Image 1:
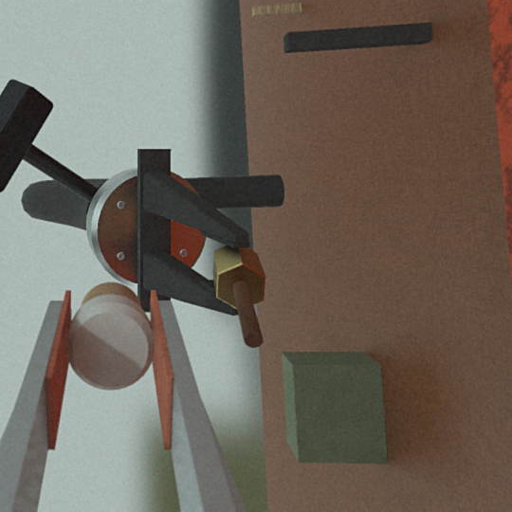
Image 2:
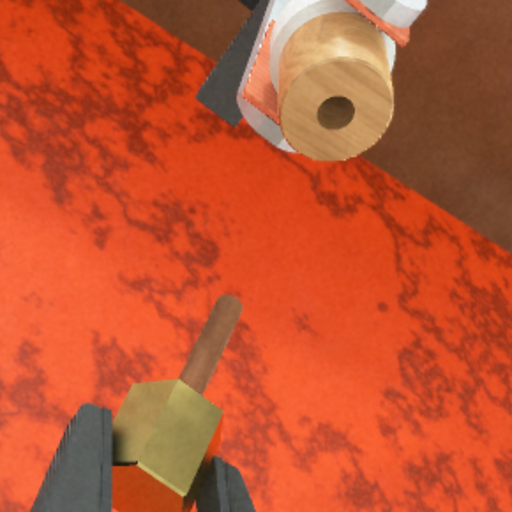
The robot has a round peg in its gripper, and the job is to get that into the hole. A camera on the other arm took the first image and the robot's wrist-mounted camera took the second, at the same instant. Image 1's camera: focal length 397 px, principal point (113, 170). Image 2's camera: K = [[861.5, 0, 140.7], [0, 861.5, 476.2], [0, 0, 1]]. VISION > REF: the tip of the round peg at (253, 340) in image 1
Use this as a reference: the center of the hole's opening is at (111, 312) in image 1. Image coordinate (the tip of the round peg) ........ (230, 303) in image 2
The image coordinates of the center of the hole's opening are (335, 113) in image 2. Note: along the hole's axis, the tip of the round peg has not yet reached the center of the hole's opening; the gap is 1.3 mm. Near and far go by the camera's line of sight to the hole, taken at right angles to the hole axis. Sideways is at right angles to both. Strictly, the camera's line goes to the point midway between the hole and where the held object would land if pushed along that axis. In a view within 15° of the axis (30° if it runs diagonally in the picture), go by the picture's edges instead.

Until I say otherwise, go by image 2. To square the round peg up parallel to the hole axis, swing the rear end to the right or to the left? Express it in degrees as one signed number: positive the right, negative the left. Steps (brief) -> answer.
Tip at (230, 303)
50 mm back along its center line: (138, 494)
If it were straight, that would be at (222, 506)
The difference has a component of 85.0 px to the left
At about 5.76 px/mm, that's 85.0 / 5.76 = 14.8 mm
Its rear end leans asin(14.8 / 50) = 17° that way, so its tip points to the right
=> 17
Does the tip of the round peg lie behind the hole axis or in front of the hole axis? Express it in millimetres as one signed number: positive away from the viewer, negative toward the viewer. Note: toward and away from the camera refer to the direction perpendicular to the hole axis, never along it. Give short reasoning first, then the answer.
Image 2: tip at (230, 303), hole at (335, 113)
Image 1: tip at (253, 340), hole at (111, 312)
Let g be the gap along the axis, d the offset away from image 2's camera, and s the offset to the right in image 2
s ≈ -19.3 mm
In image 2 it looks 32.3 mm out along the axis: 0.53 g + 0.84 d + 0.1 s = 32.3
In image 1 it looks -7.3 mm out along the axis: 0.35 g - 0.56 d - 0.75 s = -7.3
Solving: g = 1.5 mm, d = 39.8 mm
=> 39.8
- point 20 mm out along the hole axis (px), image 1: (111, 291)
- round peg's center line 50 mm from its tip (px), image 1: (234, 262)
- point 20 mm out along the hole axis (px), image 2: (341, 187)
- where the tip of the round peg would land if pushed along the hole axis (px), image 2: (230, 299)
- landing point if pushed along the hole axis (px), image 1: (255, 342)
